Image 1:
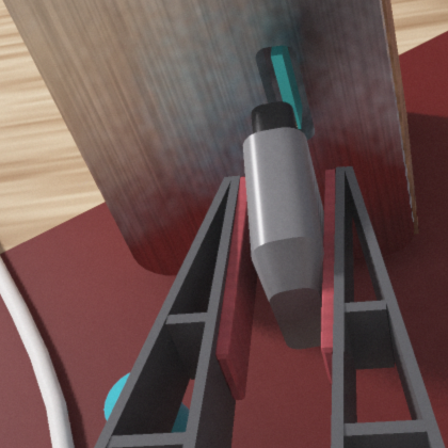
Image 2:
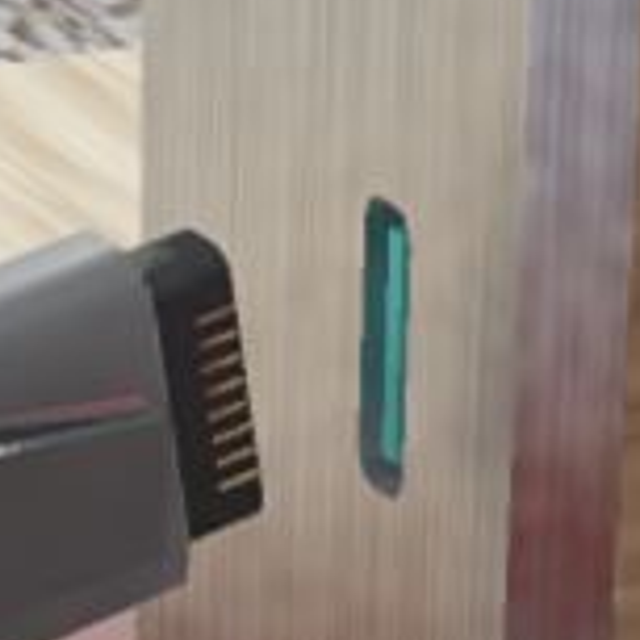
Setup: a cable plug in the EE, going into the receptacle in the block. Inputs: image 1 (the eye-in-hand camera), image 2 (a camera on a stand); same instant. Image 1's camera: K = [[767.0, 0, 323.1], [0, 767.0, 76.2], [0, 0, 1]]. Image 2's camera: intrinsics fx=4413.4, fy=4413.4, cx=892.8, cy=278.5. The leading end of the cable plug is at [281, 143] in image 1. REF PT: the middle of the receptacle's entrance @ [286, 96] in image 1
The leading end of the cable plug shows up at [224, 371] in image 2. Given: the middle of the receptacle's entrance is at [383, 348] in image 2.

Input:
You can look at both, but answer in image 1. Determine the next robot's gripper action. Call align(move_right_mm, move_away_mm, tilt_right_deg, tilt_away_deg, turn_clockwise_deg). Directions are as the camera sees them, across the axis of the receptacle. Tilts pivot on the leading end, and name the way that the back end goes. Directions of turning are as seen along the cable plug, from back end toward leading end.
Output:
align(0.2, 0.1, -9, -8, -2)

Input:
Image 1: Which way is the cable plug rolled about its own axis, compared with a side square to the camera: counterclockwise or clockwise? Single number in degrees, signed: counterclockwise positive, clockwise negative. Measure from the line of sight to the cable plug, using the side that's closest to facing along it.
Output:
+5.5

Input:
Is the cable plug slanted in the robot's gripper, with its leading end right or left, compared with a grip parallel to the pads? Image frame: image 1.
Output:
Left

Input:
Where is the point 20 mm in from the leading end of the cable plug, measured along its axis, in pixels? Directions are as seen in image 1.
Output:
[291, 233]

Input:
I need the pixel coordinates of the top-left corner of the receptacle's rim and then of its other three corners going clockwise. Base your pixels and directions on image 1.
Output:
[252, 49], [293, 43], [317, 139], [279, 143]

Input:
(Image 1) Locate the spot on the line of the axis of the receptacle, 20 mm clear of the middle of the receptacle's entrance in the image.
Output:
[280, 164]

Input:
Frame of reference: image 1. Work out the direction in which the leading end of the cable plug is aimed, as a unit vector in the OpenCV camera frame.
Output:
[-0.13, -0.73, 0.67]

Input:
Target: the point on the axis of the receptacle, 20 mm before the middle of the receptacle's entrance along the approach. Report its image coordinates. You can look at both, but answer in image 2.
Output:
[161, 384]

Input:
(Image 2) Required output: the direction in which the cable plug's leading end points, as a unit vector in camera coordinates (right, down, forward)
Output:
[0.76, -0.34, 0.55]

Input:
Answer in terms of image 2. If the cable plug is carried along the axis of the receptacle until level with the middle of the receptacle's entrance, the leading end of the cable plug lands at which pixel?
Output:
[383, 345]

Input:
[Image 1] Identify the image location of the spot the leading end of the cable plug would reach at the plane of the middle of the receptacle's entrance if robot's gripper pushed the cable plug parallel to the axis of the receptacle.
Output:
[285, 95]
